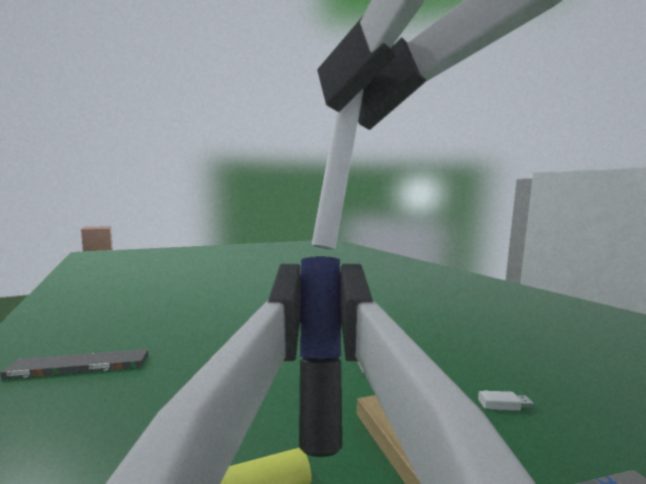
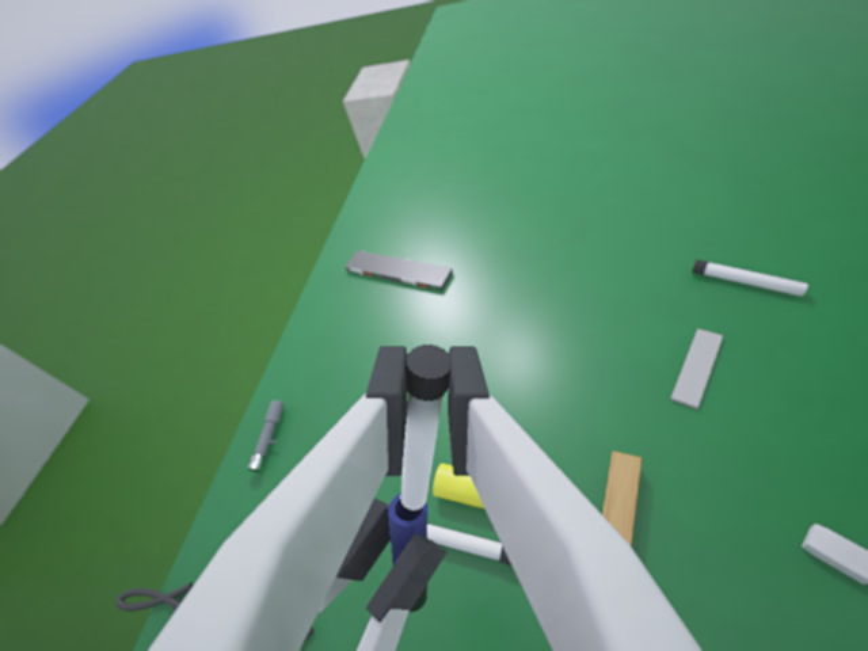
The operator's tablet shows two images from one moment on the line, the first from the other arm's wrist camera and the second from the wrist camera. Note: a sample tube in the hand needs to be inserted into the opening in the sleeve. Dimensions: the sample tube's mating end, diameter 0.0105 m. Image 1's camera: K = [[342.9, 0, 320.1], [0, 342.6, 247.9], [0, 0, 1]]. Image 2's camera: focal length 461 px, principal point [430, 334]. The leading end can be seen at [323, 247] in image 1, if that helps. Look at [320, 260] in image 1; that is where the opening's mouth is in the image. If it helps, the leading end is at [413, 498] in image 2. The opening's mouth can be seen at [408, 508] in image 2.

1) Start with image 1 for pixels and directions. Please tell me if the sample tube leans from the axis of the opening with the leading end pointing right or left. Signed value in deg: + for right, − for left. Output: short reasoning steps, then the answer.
Leading end at [323, 247]
50 mm back along its center line: [342, 139]
If it were straight, that would be at [323, 143]
The difference has a component of 19.2 px right
At about 2.18 px/mm, that's 19.2 / 2.18 = 8.8 mm
Its tail end leans asin(8.8 / 50) = 10° that way, so its leading end points left
Final answer: -10

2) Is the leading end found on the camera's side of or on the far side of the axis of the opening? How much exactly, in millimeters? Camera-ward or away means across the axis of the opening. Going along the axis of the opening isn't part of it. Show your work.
Image 1: leading end at [323, 247], opening at [320, 260]
Image 2: leading end at [413, 498], opening at [408, 508]
Let g be the gap along the axis, d the offset away from image 1's camera, and s the offset to the right in image 1
s ≈ 1.2 mm
In image 1 it looks 5.6 mm out along the axis: 0.98 g - 0.19 d = 5.6
In image 2 it looks 2.3 mm across the axis (right is positive): 0.72 d + 0.69 s = 2.3
Solving: g = 6.1 mm, d = 2.0 mm
Final answer: 2.0 mm to the far side

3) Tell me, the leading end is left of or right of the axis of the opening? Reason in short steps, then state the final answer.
Leading end at [323, 247], opening at [320, 260]
Gap along the axis ≈ 6.0 mm
Pushed straight in, it lands at [323, 261]
Its miss has a component of 2.9 px right
Scale that way ≈ 2.34 px/mm
Offset = 2.9 / 2.34 = 1.2 mm
Final answer: right

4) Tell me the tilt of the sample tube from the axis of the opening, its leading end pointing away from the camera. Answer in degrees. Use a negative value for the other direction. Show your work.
Leading end at [323, 247]
50 mm back along its center line: [342, 139]
If it were straight, that would be at [323, 143]
The difference has a component of 5.1 px towards the camera
At about 1.15 px/mm, that's 5.1 / 1.15 = 4.4 mm
Its tail end leans asin(4.4 / 50) = 5° that way, so its leading end points away from the camera
Final answer: 5
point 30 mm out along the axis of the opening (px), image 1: [320, 193]
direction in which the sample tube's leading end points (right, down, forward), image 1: [-0.18, 0.98, -0.13]
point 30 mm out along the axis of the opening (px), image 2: [406, 460]
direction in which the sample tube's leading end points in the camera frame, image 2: [-0.08, 0.71, 0.70]
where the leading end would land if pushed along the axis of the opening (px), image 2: [413, 507]

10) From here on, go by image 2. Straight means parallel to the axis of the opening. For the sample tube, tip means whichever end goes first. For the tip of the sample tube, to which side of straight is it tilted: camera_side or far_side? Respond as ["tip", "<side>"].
["tip", "far_side"]

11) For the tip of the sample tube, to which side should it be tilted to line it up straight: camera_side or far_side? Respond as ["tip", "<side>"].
["tip", "camera_side"]
